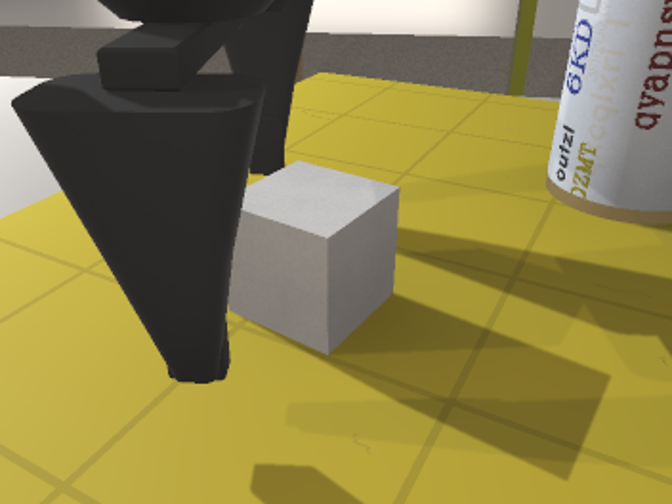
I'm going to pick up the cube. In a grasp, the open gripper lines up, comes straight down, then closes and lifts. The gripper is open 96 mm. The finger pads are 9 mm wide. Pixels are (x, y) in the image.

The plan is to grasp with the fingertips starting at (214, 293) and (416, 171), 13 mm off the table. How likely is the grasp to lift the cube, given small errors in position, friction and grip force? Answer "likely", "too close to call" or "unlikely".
likely
